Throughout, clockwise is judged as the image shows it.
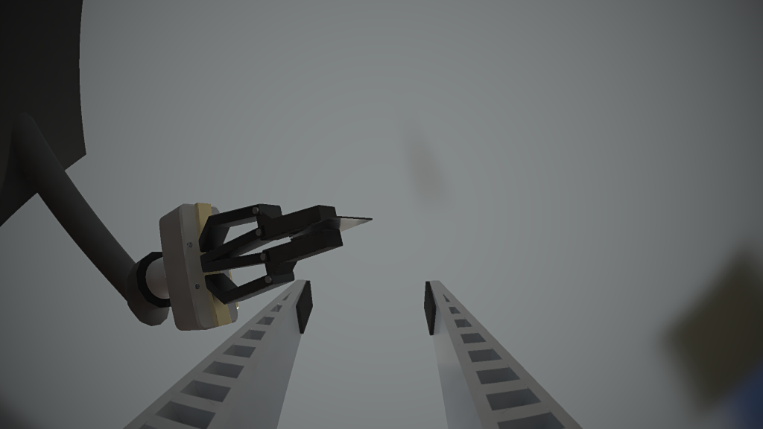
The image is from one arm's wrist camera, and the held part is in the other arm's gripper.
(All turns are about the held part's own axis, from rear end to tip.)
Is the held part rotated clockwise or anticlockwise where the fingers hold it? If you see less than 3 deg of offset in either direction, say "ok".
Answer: clockwise
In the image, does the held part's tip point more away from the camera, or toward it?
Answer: toward
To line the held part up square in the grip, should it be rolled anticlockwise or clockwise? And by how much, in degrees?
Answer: anticlockwise, 8 deg
